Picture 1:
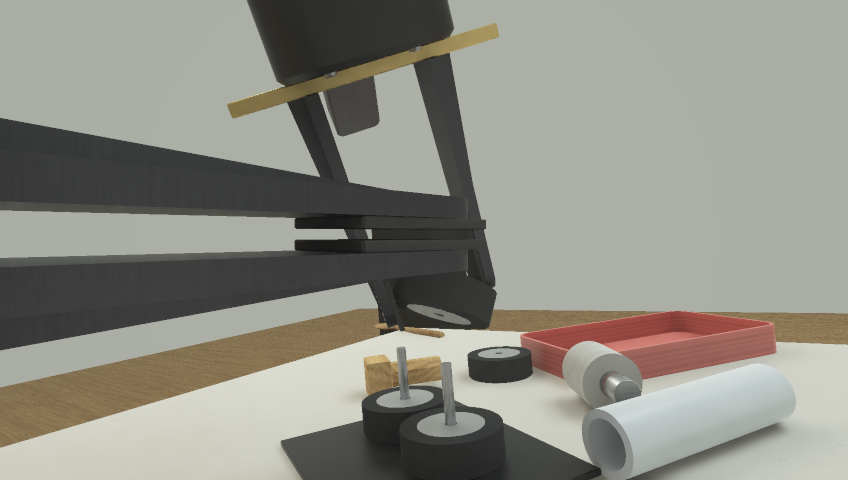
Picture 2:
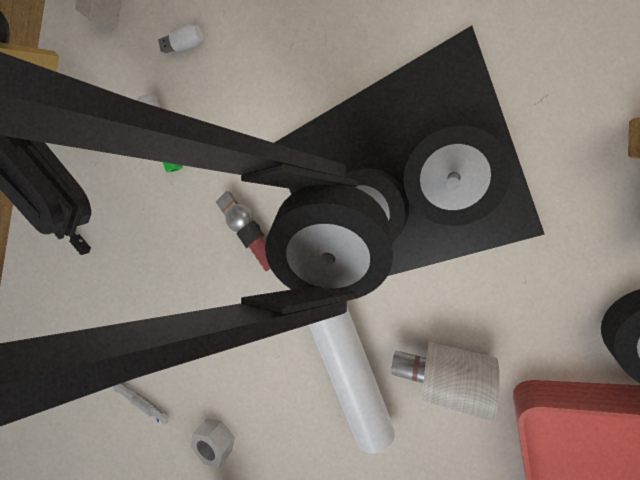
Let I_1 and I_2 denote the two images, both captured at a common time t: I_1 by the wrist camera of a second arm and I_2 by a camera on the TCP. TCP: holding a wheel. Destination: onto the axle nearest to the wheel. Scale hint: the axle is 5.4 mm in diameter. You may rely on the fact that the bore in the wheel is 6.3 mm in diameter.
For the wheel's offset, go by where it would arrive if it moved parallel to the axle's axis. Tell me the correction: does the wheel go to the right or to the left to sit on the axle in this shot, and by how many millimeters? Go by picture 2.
To the left, 1.8 millimeters
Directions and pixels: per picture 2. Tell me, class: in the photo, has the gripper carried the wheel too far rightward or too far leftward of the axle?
It has carried it too far rightward.
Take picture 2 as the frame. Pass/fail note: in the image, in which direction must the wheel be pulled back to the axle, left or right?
Left
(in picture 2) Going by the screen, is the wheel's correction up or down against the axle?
The correction is down on the screen.
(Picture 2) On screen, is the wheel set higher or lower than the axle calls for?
higher
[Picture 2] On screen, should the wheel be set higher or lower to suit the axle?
lower
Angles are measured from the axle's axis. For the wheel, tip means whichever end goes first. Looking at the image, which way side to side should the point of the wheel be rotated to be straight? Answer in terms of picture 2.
Right
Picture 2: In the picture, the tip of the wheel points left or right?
left
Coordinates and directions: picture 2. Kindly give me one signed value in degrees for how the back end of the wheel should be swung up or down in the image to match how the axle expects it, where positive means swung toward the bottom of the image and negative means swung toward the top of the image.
-21°
